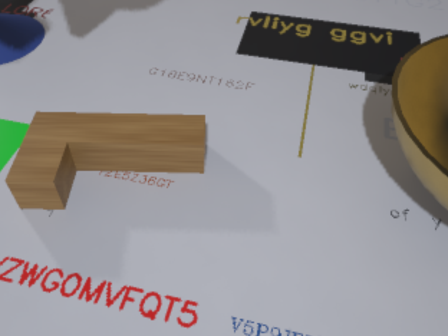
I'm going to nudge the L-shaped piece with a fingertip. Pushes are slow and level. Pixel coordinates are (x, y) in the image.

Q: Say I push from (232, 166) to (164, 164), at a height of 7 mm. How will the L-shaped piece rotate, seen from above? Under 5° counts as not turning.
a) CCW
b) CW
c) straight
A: c
